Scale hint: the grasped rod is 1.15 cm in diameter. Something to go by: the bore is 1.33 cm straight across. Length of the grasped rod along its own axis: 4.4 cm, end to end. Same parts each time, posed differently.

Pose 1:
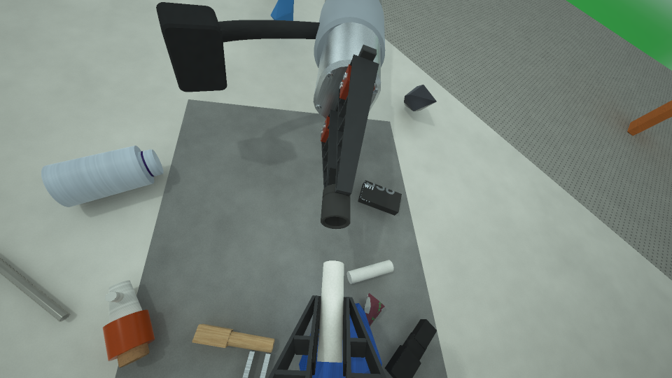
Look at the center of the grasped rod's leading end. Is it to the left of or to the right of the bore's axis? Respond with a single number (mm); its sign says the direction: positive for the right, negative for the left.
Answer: 0
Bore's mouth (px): [335, 222]
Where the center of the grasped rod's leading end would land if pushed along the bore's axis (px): [335, 222]
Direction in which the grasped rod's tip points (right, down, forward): [0.04, -0.82, 0.58]

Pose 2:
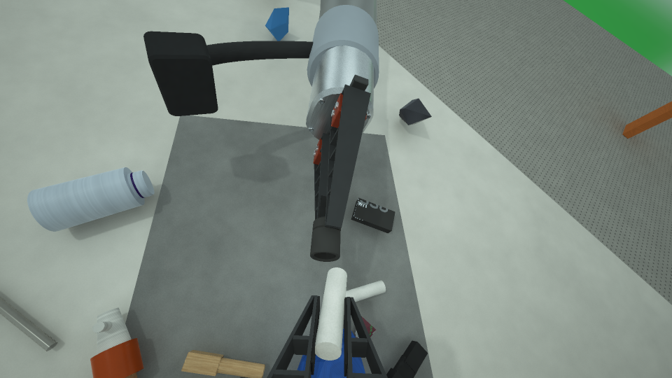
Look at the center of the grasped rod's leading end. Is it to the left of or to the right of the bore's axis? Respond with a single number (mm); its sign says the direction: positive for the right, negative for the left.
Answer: 8
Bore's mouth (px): [324, 257]
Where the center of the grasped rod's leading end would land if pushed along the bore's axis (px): [337, 256]
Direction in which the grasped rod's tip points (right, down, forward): [0.10, -0.39, 0.92]

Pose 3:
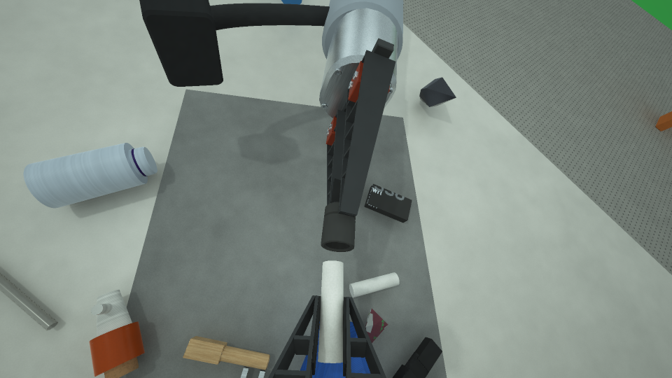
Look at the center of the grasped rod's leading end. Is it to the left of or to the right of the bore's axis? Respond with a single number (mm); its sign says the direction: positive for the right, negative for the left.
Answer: -2
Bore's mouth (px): [337, 247]
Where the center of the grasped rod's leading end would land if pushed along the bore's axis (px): [334, 249]
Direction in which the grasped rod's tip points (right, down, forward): [0.02, -0.86, 0.51]

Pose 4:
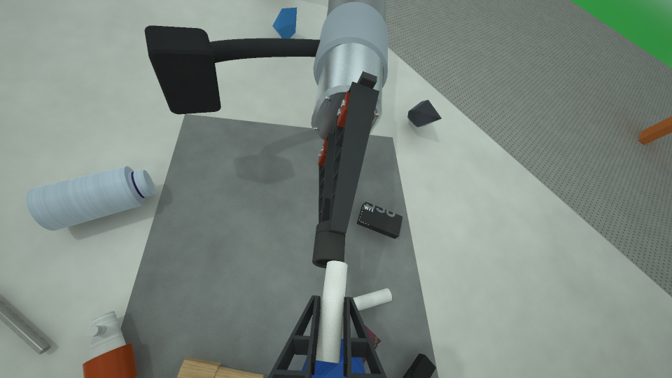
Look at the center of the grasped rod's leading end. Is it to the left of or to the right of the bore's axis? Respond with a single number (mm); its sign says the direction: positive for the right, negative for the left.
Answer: 5
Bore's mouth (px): [328, 263]
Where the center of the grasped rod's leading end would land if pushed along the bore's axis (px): [337, 261]
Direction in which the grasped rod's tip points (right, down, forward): [0.11, -0.81, 0.58]
